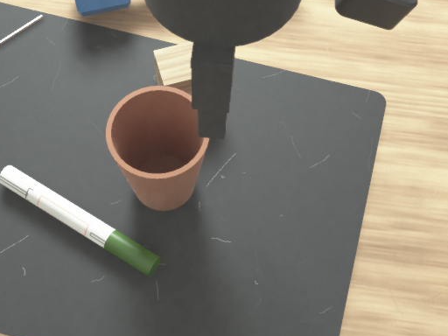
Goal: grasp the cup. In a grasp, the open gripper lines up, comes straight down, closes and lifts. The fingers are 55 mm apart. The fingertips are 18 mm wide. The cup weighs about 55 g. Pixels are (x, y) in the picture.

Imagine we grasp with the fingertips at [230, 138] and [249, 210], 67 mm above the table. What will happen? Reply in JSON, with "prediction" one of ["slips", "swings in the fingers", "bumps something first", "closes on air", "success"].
{"prediction": "closes on air"}
